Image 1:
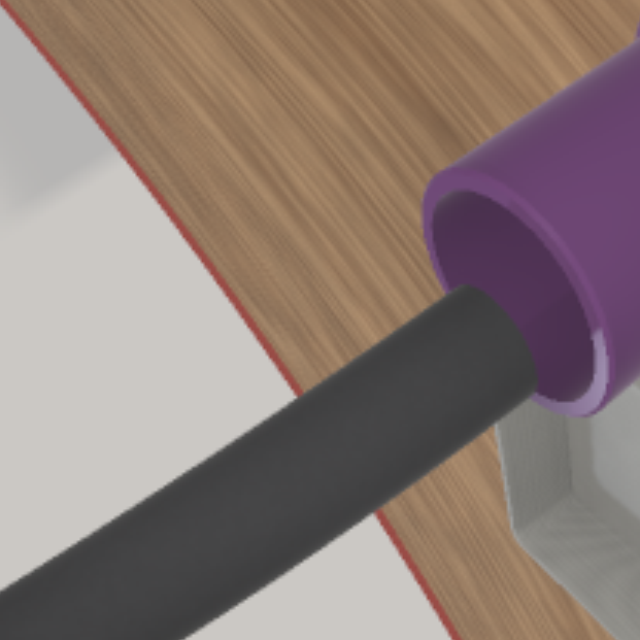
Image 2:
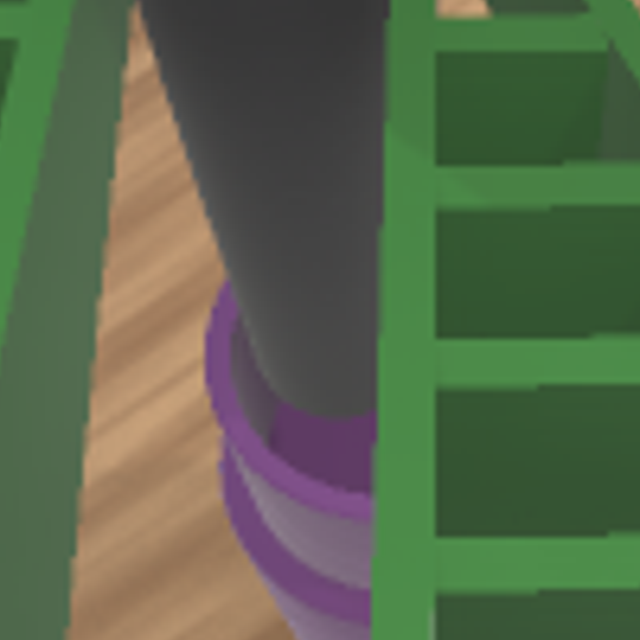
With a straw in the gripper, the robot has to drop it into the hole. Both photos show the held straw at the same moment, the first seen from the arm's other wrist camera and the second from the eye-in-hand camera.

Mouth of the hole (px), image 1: [509, 298]
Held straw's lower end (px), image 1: [493, 342]
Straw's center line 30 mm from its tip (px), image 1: [191, 551]
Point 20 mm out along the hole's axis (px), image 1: [317, 435]
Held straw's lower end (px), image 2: [339, 340]
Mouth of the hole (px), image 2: [382, 352]
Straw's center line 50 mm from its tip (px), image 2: [272, 4]
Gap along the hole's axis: 3 mm
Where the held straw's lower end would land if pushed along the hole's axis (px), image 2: [341, 351]
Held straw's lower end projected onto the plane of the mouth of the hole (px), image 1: [516, 324]
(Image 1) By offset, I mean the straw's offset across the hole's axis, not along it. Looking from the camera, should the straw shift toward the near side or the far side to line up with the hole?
Near side
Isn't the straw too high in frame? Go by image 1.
No
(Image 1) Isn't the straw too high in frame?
No
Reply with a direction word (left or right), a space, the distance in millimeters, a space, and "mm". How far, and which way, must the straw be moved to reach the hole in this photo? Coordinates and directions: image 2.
right 3 mm
